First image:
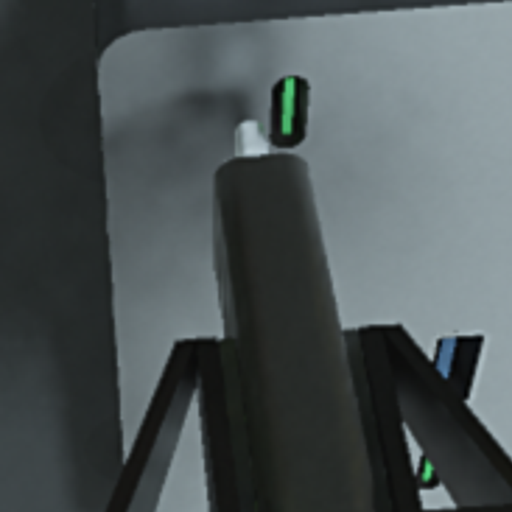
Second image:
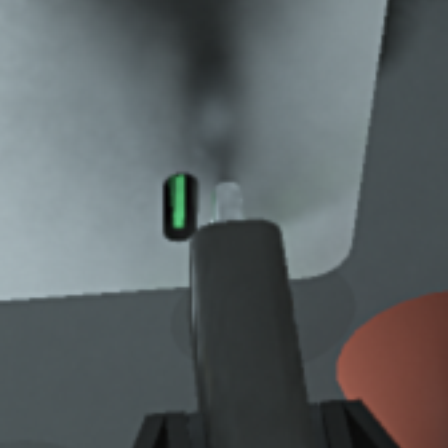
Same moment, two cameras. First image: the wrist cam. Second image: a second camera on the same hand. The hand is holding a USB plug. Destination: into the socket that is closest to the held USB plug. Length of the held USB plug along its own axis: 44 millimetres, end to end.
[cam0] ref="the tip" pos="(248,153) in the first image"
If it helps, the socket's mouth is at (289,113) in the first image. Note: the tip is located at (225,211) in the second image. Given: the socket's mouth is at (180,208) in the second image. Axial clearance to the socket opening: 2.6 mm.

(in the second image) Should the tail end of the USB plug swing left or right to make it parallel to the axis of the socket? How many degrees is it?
Right, 1°
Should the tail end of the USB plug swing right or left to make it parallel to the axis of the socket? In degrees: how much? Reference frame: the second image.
Right, 1°
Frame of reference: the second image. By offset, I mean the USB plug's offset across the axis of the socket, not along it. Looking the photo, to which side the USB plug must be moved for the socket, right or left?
Left
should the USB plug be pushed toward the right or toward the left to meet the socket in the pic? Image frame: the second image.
toward the left
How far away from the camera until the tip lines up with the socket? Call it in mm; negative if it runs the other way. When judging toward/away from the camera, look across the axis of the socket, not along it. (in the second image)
1.4
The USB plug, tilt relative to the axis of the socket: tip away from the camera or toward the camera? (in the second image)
Toward
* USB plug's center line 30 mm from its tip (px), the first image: (297,436)
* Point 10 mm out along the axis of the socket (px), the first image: (304,199)
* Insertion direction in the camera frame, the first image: [-0.03, -0.80, 0.60]
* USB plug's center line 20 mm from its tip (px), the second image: (249,396)
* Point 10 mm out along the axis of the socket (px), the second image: (191,291)
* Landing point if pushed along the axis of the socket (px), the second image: (221,190)
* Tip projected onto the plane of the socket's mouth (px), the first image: (245,131)
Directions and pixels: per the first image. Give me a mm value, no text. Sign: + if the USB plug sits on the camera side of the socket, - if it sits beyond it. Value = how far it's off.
-1.3
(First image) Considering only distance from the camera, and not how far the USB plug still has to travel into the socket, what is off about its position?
It is too far from the camera
